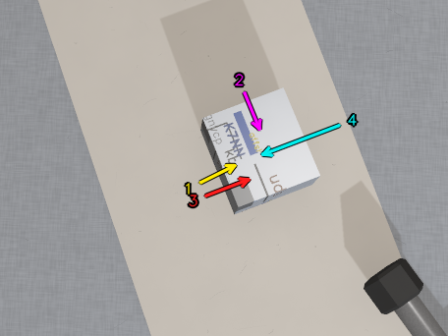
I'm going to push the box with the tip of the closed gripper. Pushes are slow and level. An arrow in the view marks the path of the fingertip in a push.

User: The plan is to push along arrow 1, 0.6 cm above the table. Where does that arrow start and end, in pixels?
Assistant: From (200, 182) to (234, 165)

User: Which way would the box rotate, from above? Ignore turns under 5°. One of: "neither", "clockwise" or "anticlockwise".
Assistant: neither
